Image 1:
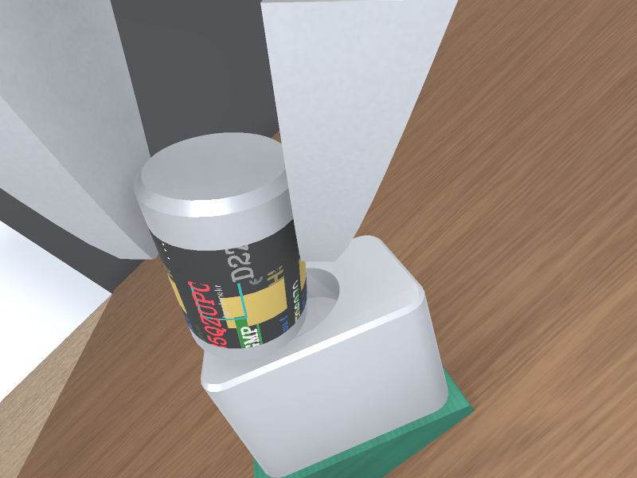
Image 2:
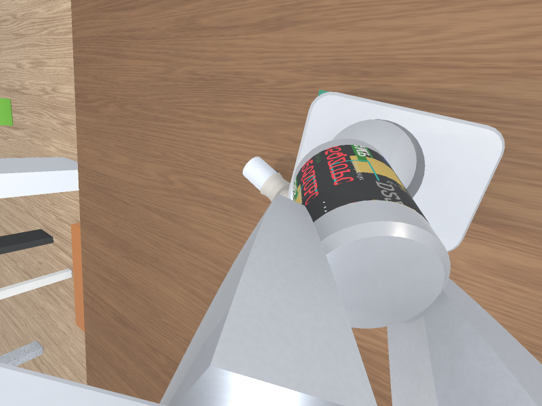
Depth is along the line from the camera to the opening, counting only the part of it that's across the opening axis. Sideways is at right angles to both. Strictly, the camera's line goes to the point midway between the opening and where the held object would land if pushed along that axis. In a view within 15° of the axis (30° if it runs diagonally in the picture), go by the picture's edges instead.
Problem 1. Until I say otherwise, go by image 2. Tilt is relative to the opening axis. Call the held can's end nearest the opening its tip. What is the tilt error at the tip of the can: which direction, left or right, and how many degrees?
Left, 11°
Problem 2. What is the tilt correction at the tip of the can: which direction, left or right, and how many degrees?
Right, 11°
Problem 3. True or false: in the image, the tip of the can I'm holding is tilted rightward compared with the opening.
False
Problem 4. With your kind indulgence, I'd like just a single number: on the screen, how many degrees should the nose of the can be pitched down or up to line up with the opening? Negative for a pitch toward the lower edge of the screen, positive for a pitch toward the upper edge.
-17°
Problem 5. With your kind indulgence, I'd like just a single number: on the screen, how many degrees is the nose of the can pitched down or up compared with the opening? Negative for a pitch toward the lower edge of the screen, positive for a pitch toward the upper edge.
+17°
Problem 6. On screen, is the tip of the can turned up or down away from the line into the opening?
up
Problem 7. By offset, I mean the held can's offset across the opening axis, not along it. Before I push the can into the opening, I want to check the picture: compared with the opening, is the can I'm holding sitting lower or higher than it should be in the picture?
lower
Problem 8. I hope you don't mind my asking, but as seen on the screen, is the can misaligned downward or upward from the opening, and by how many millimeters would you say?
Downward, 3.6 mm
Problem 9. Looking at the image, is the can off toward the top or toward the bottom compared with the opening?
It's off toward the bottom of the image.
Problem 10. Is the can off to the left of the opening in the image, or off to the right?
It's off to the left.
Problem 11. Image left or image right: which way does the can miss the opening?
Image left
